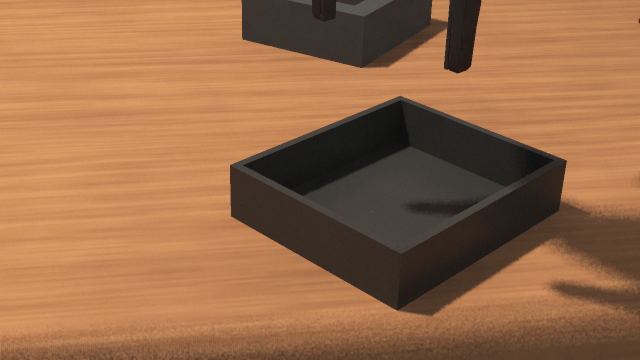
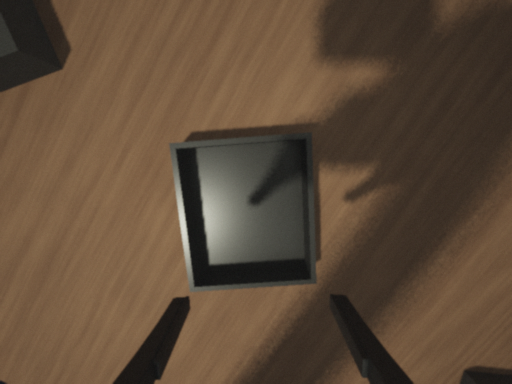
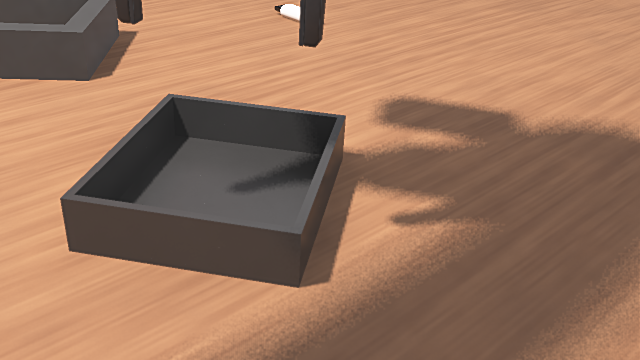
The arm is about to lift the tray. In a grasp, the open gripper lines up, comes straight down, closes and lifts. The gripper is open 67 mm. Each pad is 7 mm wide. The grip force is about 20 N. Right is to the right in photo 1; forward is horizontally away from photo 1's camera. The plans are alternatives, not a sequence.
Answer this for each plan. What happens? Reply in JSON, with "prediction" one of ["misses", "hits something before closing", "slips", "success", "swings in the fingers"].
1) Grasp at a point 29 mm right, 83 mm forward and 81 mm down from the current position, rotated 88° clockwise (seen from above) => {"prediction": "success"}
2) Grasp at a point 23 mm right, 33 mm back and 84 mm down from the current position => {"prediction": "success"}
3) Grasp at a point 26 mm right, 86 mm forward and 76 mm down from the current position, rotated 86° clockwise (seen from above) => {"prediction": "success"}
